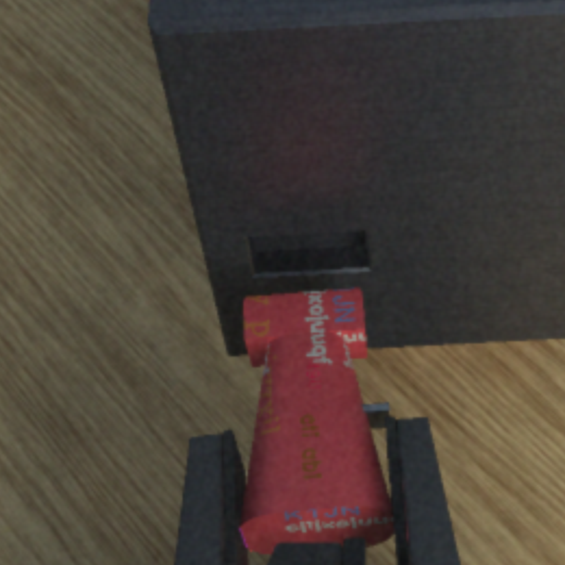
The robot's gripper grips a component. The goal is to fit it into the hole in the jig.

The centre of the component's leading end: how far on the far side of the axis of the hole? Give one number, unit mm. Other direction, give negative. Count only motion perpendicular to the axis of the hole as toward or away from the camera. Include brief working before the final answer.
Tip at [304, 306], hole at [309, 254]
Gap along the axis ≈ 11.7 mm
Pushed straight in, it lands at [304, 262]
Its miss has a component of 7.6 px to the far side
Scale that way ≈ 3.6 px/mm
Offset = 7.6 / 3.6 = 2.1 mm
Answer: 2.1
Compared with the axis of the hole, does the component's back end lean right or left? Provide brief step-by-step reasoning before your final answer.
Tip at [304, 306]
30 mm back along its center line: [313, 442]
If it were straight, that would be at [305, 433]
The difference has a component of 7.6 px right
At about 5.54 px/mm, that's 7.6 / 5.54 = 1.4 mm
Its back end leans asin(1.4 / 30) = 3° that way, so its tip points left
Answer: right
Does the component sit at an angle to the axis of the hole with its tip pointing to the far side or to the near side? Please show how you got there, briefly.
Tip at [304, 306]
30 mm back along its center line: [313, 442]
If it were straight, that would be at [305, 433]
The difference has a component of 10.3 px to the far side
At about 3.21 px/mm, that's 10.3 / 3.21 = 3.2 mm
Its back end leans asin(3.2 / 30) = 6° that way, so its tip points to the near side
Answer: near side
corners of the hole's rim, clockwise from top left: [247, 239], [365, 232], [368, 269], [254, 275]
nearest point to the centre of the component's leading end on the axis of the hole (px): [309, 299]
